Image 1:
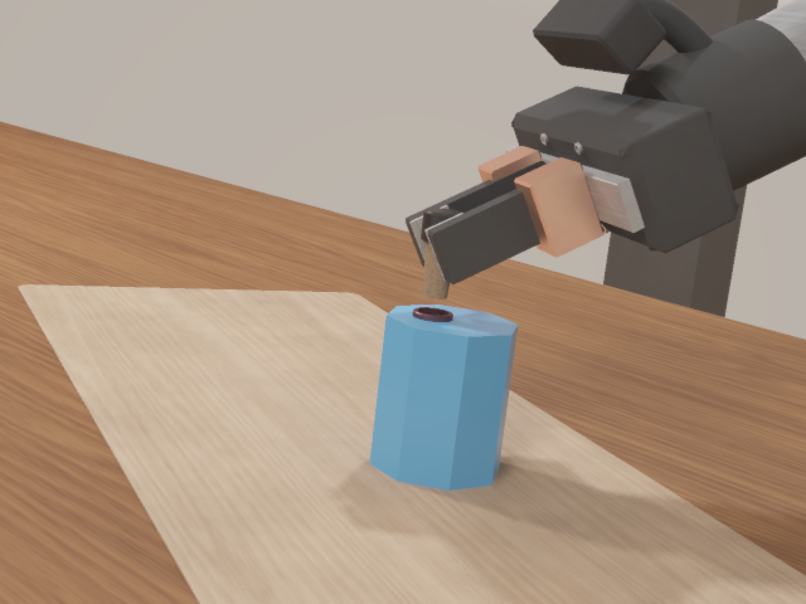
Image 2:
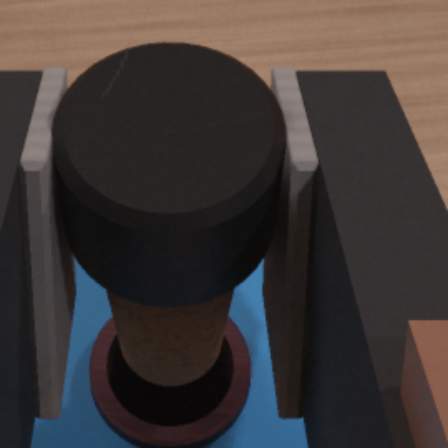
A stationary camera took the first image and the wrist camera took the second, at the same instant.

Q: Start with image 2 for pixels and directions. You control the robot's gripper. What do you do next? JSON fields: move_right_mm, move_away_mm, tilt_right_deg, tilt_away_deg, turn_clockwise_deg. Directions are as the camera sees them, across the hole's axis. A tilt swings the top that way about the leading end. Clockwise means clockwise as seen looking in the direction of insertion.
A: {"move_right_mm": -0.1, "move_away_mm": 0.0, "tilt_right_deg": 0, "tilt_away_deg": 0, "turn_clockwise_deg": 0}
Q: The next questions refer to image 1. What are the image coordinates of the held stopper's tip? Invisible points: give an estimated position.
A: [435, 296]
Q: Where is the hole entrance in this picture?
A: [433, 311]
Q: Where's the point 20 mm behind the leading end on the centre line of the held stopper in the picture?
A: [440, 249]
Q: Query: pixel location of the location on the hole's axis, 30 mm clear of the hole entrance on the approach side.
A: [441, 241]
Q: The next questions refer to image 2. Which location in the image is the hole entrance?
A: [170, 364]
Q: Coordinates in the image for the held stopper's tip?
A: [170, 337]
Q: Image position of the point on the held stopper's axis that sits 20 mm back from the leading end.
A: [169, 234]
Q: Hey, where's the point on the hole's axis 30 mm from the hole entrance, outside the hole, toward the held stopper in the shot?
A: [169, 214]
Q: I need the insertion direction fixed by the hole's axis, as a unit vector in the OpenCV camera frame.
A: [0.00, 0.61, 0.80]
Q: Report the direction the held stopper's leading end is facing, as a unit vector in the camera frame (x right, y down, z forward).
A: [0.01, 0.61, 0.79]
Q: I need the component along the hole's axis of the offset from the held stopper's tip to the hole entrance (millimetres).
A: 7 mm
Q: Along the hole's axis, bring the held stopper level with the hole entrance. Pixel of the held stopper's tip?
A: [170, 364]
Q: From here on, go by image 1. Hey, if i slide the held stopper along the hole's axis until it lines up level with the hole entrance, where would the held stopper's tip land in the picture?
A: [433, 311]
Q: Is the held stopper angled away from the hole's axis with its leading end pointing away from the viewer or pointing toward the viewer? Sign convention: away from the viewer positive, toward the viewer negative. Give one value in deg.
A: 0.3
